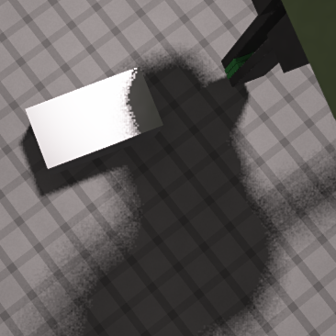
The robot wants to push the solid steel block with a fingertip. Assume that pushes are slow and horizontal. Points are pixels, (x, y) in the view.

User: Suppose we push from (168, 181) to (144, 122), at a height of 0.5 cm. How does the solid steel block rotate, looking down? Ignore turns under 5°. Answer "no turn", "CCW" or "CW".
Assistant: CCW
